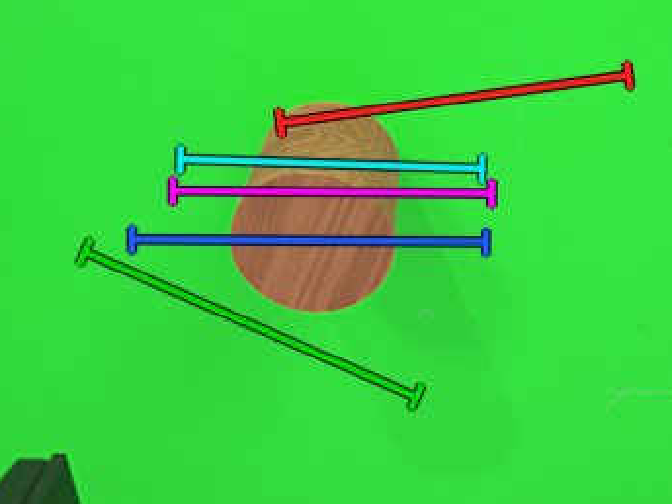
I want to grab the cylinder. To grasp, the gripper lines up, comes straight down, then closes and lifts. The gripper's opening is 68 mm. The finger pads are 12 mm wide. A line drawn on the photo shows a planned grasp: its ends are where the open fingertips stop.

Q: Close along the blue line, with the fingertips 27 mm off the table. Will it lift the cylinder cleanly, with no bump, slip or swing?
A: Yes
